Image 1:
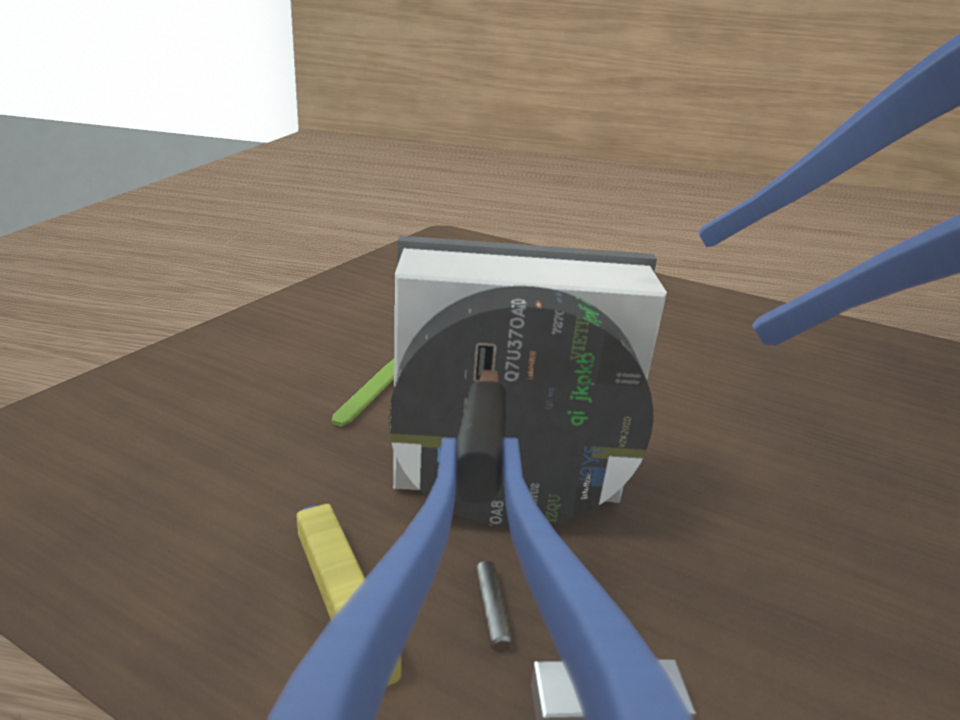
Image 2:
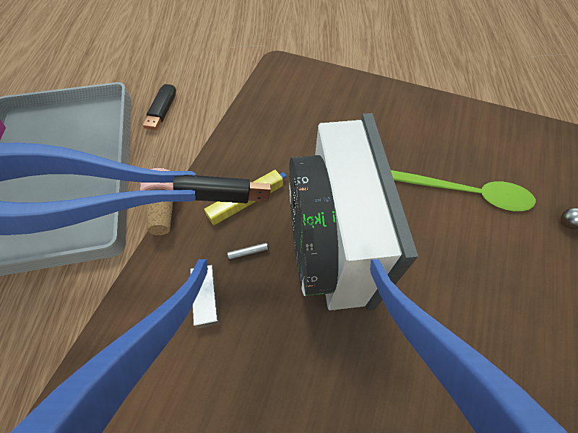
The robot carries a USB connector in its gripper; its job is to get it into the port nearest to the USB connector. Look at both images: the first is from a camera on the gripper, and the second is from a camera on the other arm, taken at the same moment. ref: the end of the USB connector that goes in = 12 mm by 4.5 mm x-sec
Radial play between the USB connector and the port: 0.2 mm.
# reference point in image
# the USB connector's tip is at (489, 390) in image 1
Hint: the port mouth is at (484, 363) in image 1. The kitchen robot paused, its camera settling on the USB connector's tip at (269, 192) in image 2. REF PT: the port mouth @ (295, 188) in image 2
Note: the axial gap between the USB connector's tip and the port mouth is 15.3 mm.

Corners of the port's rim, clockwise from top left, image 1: (477, 344), (494, 345), (491, 381), (475, 380)
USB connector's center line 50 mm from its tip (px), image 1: (478, 471)
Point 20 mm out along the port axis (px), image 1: (484, 397)
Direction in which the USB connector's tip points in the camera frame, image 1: [0.06, -0.30, 0.95]
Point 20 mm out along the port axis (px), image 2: (260, 191)
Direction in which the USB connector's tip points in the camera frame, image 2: [0.98, 0.05, 0.19]
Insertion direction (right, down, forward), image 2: [0.99, -0.10, 0.06]
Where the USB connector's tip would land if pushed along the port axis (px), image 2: (295, 190)
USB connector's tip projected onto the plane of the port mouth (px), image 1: (489, 364)
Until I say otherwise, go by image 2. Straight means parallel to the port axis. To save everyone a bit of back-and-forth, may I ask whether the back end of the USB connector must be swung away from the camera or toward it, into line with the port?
Away
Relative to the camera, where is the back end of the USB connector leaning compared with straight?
Toward the camera
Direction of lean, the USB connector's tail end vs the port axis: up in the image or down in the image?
Up
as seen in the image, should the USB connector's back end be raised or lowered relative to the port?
it should be lowered.
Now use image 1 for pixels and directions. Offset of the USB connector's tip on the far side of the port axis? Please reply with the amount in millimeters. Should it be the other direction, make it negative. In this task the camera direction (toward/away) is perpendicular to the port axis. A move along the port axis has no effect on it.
0.5
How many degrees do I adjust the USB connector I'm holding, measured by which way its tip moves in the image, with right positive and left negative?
-3°
